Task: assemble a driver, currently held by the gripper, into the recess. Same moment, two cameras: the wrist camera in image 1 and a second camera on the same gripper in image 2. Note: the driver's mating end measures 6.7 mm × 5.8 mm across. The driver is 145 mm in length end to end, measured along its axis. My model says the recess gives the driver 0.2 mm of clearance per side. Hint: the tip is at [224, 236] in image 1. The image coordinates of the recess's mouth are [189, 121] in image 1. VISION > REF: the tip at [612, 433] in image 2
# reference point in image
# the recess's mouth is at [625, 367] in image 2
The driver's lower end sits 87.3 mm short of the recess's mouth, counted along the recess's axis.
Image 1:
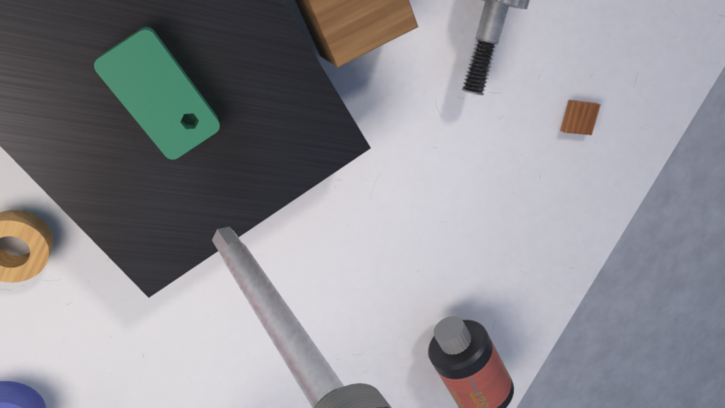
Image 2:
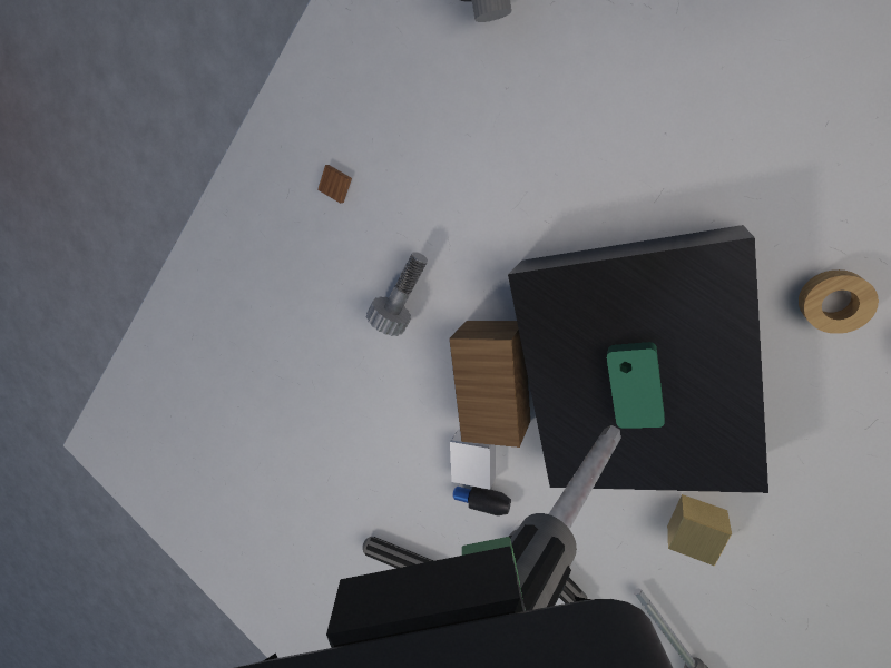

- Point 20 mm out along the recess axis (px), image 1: [191, 134]
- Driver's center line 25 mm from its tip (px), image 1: [254, 283]
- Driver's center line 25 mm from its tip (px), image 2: [595, 461]
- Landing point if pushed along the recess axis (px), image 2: [623, 347]
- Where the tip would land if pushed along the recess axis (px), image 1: [206, 145]
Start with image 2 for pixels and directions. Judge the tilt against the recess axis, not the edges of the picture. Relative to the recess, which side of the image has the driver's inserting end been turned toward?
Right
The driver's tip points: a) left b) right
b
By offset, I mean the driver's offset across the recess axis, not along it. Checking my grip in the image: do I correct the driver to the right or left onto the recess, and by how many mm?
Right, 2 mm
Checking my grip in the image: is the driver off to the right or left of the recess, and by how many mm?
Left, 2 mm
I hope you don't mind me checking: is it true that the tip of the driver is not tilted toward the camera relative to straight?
Yes
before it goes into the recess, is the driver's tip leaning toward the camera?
no
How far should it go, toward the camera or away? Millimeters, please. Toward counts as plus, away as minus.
-11 mm
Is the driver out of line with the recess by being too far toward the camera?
Yes
